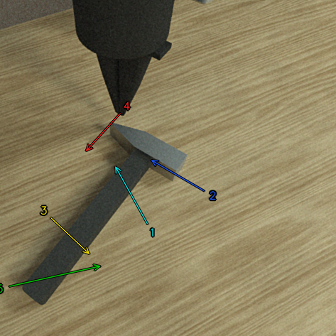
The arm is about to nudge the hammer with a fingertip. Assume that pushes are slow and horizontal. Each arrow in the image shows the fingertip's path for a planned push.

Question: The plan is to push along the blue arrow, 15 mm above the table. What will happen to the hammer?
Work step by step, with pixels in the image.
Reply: The push goes from (204, 190) to (151, 160).
In the image, it goes mostly left.
The center of mass is at (144, 158).
The push's line passes through the center of mass.
Pushing left, through the center of mass, slides it with almost no turn.
Answer: It slides along with almost no turn.
